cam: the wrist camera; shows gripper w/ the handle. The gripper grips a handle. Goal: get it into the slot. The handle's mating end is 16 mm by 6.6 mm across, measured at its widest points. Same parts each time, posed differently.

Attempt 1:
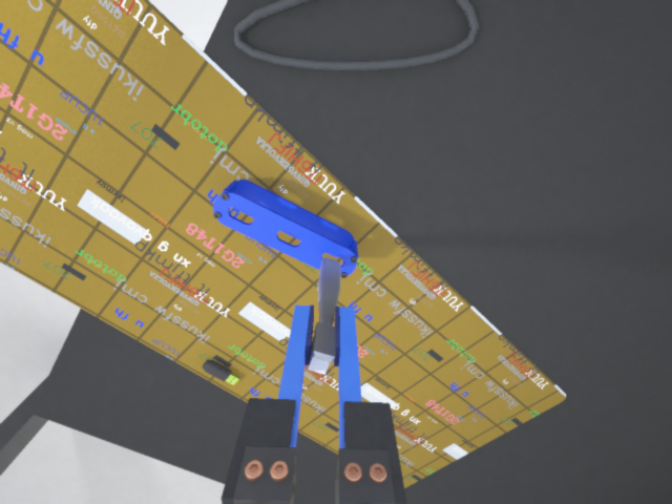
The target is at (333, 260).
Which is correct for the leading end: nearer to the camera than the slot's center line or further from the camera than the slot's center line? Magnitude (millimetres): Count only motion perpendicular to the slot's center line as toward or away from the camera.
Further, 0.8 mm
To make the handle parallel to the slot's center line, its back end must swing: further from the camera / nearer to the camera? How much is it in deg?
Further, 4°
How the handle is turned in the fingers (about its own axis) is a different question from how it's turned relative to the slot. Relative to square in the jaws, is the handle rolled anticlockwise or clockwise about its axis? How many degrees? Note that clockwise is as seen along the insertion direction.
Clockwise, 16°
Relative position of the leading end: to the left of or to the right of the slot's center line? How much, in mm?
Left, 1.6 mm
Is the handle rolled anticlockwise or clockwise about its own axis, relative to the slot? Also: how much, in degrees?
Anticlockwise, 10°
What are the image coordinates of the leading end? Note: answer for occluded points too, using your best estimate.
(331, 261)

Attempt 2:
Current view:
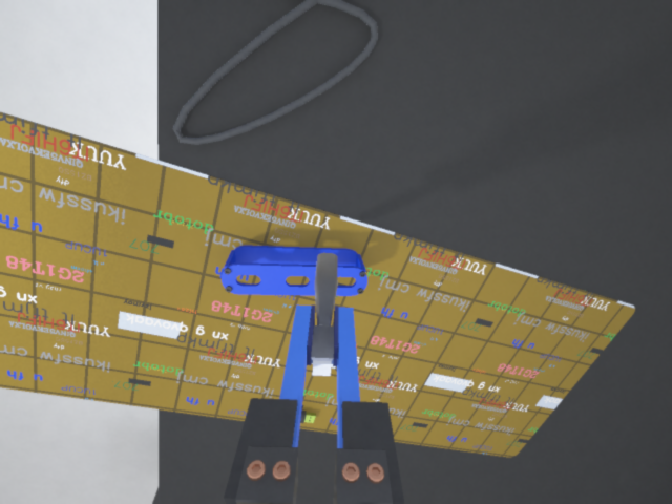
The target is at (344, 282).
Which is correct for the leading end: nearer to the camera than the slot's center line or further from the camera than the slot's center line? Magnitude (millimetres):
Nearer, 28.8 mm
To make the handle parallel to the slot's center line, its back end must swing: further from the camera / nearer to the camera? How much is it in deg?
Nearer, 1°
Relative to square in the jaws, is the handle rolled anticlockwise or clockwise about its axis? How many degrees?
0°
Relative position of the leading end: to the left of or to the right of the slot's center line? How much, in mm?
Left, 9.2 mm
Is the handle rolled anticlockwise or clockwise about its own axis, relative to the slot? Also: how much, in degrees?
Anticlockwise, 1°
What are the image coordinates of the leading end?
(327, 255)

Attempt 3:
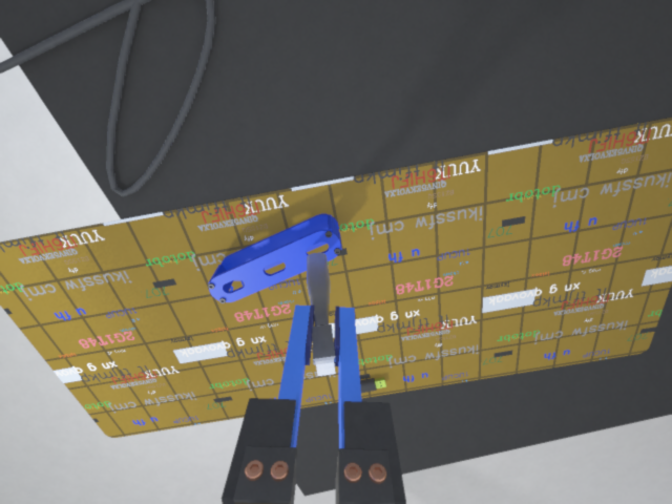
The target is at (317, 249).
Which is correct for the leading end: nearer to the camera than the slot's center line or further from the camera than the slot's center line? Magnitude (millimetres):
Further, 2.6 mm
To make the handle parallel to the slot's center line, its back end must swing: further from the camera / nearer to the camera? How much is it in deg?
0°
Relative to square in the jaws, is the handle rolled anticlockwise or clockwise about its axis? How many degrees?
Anticlockwise, 8°
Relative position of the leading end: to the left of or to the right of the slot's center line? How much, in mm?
Left, 0.6 mm
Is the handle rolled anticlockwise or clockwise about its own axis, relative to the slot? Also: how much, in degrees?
Clockwise, 20°
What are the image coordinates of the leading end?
(316, 255)

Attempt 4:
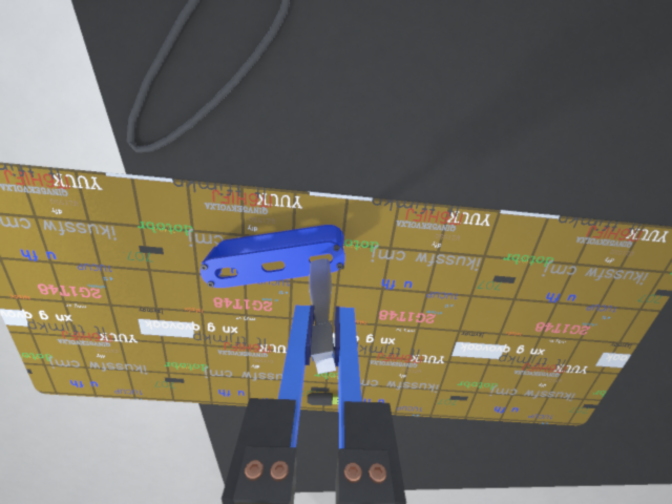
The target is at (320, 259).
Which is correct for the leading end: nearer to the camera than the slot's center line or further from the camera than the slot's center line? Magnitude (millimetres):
Further, 1.6 mm
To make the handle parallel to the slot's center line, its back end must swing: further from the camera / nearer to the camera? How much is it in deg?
Further, 4°
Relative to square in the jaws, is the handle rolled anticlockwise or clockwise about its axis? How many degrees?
Anticlockwise, 13°
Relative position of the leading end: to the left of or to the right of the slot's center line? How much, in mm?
Left, 0.8 mm
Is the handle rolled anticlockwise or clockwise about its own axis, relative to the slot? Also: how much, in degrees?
Anticlockwise, 1°
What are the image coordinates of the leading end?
(319, 261)

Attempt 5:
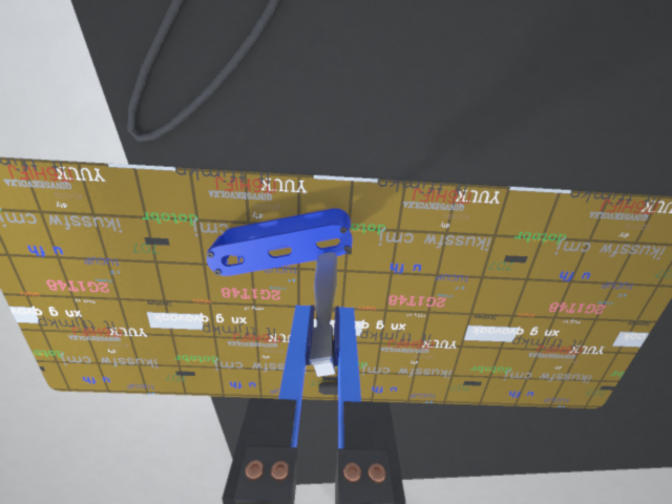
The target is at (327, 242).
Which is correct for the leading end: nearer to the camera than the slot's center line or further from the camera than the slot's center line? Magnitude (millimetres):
Further, 9.8 mm
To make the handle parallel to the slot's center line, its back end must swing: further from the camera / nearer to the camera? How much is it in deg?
0°
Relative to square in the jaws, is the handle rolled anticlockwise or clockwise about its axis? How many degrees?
Anticlockwise, 15°
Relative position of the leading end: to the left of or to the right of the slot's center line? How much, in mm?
Left, 0.1 mm
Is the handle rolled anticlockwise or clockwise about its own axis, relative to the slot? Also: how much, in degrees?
0°
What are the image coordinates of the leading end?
(327, 255)

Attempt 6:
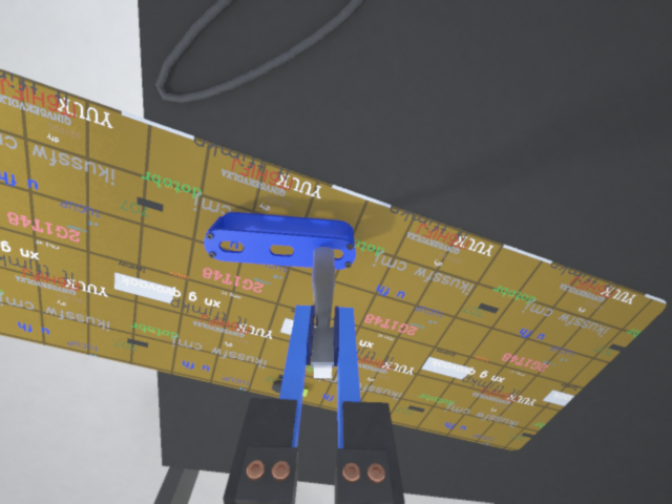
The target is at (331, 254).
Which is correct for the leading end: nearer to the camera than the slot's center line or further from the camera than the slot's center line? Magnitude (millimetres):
Nearer, 4.9 mm
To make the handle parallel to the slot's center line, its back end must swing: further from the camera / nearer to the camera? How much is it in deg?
Nearer, 3°
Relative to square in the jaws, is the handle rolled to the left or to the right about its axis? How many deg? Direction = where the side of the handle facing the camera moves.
Left, 1°
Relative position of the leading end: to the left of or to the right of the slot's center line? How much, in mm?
Left, 6.2 mm
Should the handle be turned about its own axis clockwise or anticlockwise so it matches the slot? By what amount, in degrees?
Clockwise, 3°
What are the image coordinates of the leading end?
(323, 248)
